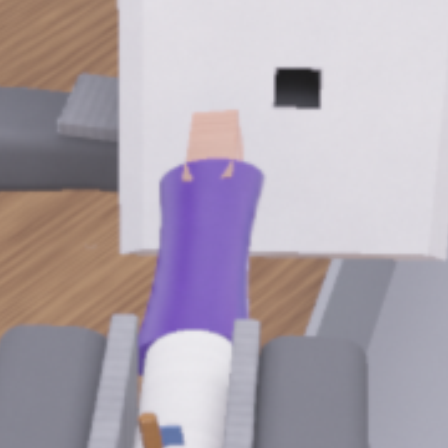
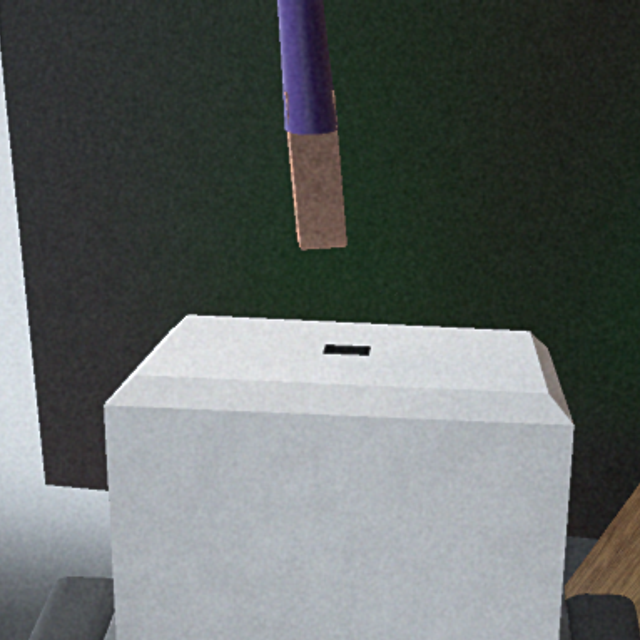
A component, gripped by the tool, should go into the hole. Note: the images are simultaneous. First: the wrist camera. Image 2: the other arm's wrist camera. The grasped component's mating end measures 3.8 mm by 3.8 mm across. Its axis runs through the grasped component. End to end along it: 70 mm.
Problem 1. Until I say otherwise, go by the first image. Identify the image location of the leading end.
[218, 130]
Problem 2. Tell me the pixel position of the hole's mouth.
[297, 88]
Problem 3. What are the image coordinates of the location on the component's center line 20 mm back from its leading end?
[204, 249]
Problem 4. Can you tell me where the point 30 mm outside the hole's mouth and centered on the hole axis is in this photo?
[312, 288]
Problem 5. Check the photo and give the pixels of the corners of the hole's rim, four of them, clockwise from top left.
[274, 66], [322, 68], [320, 109], [272, 108]
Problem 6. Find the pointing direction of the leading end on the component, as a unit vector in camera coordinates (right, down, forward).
[-0.06, -0.53, 0.85]
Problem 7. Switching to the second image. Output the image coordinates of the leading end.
[322, 243]
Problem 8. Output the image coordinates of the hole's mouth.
[347, 350]
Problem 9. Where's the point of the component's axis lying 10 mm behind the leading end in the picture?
[310, 117]
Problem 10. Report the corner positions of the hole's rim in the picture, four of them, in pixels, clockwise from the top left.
[325, 344], [371, 346], [369, 355], [322, 353]
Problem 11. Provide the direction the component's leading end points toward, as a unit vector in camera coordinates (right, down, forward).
[0.03, 0.90, 0.43]
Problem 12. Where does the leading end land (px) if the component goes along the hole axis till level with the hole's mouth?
[321, 365]
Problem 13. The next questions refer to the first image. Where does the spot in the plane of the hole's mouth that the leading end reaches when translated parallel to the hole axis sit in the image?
[217, 68]
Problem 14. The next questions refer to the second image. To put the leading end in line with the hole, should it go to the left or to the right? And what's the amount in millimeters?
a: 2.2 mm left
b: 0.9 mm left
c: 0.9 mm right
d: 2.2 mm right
d
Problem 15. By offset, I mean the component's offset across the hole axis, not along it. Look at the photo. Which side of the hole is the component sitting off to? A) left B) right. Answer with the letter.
A
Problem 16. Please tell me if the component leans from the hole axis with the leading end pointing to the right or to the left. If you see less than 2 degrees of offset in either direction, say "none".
right
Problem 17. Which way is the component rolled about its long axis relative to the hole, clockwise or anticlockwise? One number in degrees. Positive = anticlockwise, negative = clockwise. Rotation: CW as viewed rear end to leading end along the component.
8.7
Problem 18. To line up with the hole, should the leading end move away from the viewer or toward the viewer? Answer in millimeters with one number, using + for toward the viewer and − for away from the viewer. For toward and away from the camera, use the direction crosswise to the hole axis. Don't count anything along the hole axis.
-6.9
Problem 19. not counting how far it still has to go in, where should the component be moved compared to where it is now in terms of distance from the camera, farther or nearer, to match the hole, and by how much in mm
farther, 6.9 mm
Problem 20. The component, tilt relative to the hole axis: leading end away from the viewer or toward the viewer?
away
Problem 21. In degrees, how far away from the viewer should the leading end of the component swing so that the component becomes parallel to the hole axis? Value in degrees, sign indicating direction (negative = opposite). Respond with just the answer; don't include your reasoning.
-3.2
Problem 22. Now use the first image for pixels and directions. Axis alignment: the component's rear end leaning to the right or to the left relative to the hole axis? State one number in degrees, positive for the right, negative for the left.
-3.2
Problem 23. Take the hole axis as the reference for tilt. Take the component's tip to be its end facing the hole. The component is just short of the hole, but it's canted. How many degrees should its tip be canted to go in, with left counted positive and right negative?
+3.2°
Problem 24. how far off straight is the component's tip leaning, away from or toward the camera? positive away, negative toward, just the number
+5.4°
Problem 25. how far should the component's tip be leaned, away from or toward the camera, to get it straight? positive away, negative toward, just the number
-5.4°
